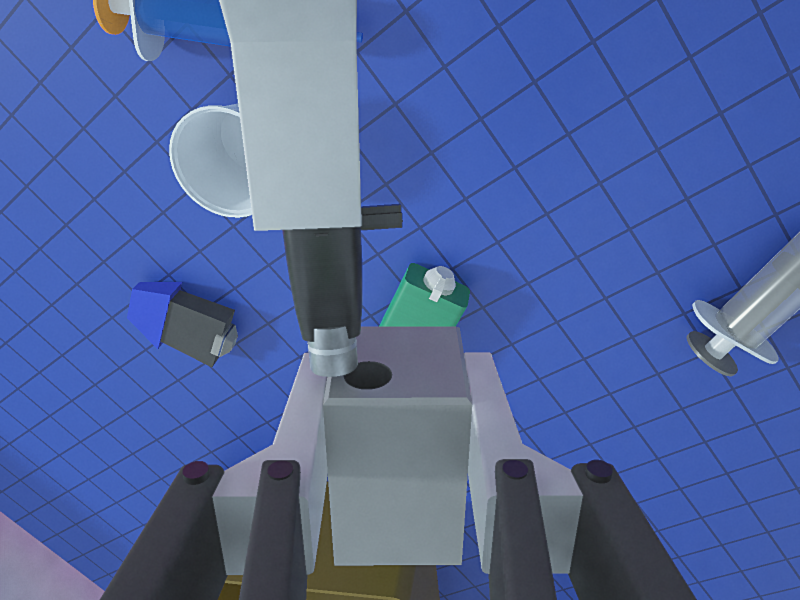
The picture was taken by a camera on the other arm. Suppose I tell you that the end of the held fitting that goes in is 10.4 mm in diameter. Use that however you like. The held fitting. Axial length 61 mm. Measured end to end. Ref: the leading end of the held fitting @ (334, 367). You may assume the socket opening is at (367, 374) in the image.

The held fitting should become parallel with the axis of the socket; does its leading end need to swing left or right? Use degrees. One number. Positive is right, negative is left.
-2
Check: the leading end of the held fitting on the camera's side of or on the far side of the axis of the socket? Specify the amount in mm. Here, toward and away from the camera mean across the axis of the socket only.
1 mm to the camera's side
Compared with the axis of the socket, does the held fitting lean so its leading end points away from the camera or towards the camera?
towards
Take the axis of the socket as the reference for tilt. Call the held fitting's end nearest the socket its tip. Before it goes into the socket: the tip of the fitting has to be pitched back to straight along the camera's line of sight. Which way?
Away from the lens
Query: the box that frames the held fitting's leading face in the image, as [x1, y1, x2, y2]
[311, 358, 356, 376]
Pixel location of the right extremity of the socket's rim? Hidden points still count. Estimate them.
(392, 373)
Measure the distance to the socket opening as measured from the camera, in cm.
14.6 cm
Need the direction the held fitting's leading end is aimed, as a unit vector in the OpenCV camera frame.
[0.05, 0.95, 0.30]
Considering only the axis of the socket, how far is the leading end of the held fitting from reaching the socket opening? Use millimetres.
3 mm
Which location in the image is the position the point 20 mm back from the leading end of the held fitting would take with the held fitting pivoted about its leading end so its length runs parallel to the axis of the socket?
(329, 286)
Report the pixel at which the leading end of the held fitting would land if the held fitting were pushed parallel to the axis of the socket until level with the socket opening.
(335, 380)
